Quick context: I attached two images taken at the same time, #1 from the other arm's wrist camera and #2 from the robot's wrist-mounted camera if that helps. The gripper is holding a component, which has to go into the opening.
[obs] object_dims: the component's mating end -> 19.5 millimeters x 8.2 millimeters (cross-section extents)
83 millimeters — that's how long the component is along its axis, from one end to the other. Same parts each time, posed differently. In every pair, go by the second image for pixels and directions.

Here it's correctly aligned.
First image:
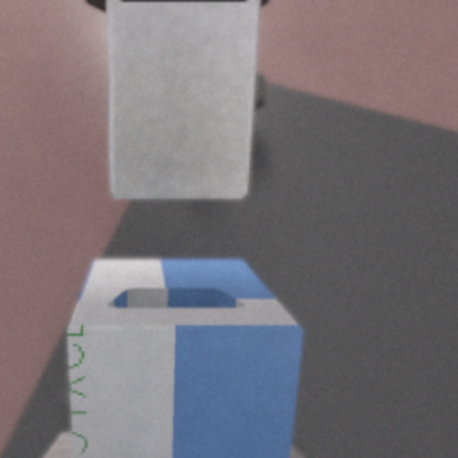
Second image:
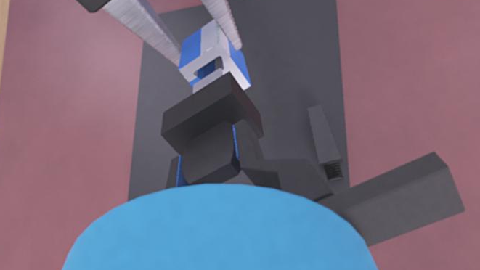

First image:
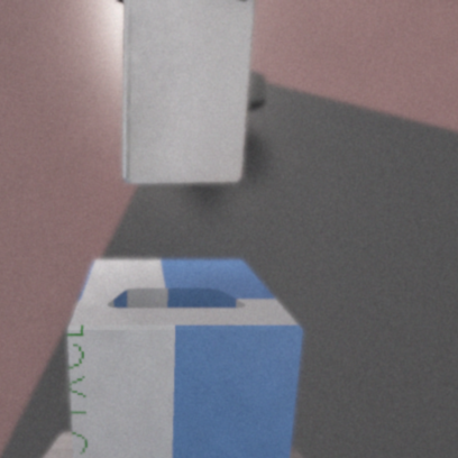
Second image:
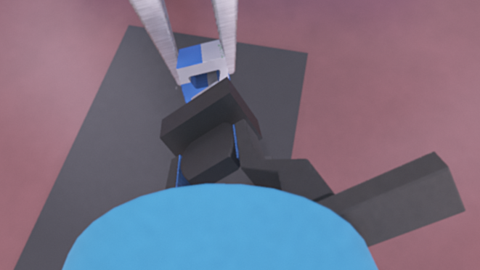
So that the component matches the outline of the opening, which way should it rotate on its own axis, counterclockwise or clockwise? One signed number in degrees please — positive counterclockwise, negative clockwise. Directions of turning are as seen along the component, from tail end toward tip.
-21.6

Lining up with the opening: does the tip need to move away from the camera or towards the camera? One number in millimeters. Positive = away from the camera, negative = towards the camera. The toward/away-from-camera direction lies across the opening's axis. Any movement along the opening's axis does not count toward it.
-3.3

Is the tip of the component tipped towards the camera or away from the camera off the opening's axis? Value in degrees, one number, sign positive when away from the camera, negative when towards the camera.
-0.2
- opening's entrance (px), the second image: (205, 79)
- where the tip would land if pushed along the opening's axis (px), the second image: (206, 84)

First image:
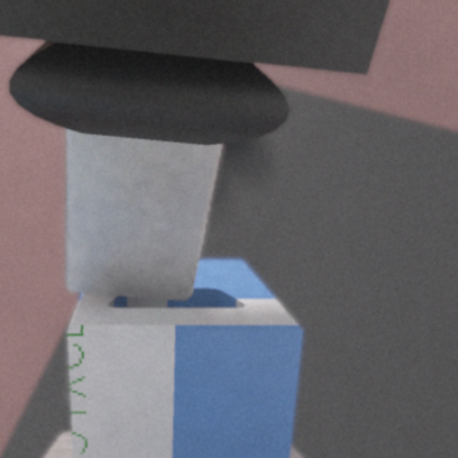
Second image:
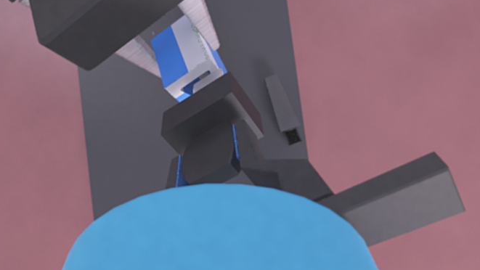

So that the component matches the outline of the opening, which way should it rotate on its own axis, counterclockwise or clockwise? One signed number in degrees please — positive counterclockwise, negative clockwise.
-1.3

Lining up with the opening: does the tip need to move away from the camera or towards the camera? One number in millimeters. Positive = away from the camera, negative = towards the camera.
+0.3

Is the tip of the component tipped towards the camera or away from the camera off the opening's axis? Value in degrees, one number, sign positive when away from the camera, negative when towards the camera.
+16.9
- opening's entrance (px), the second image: (198, 84)
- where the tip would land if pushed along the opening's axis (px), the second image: (209, 78)

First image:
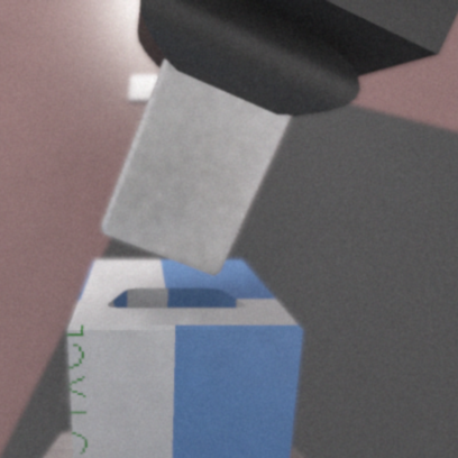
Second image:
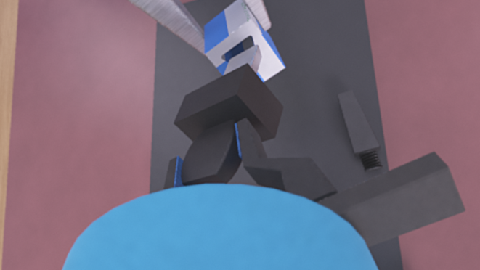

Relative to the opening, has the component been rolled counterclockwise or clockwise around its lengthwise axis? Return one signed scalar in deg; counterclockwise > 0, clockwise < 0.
+1.6

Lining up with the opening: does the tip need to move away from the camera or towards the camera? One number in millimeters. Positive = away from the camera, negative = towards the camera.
-1.1

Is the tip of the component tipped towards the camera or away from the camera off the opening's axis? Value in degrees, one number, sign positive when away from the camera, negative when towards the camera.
-9.0
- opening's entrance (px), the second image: (240, 52)
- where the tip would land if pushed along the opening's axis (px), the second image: (246, 52)

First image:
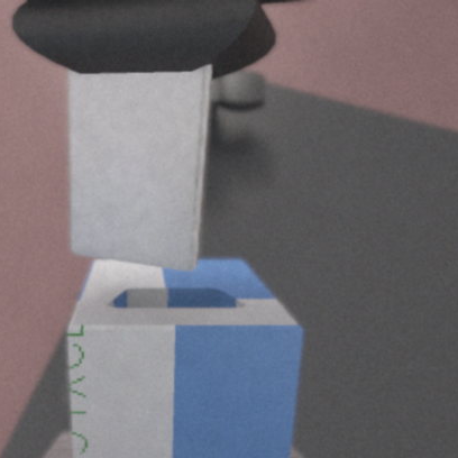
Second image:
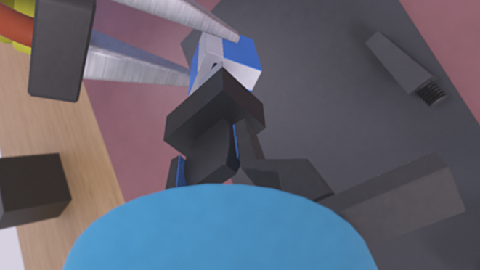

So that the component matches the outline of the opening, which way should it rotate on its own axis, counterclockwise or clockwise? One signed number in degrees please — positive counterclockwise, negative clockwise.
+23.5

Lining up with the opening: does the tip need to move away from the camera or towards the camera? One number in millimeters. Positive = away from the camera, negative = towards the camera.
+6.3

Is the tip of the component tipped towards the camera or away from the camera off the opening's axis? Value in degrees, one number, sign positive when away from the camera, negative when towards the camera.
-1.9
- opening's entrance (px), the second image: (215, 79)
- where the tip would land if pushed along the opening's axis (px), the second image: (214, 69)

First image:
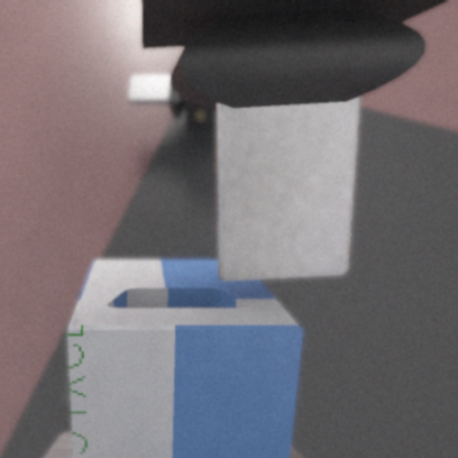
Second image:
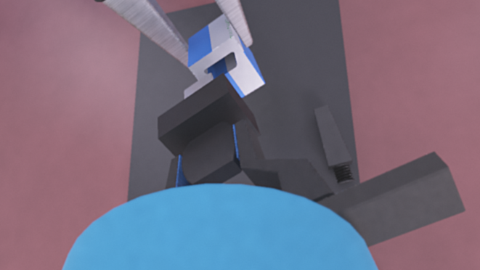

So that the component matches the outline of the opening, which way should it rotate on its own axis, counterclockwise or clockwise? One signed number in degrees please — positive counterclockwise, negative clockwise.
0.0

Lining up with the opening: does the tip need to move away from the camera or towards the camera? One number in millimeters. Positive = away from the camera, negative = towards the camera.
-8.6

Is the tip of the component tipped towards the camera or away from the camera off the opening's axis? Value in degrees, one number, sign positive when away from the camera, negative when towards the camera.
+1.2
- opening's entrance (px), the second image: (222, 67)
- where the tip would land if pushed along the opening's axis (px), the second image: (200, 83)
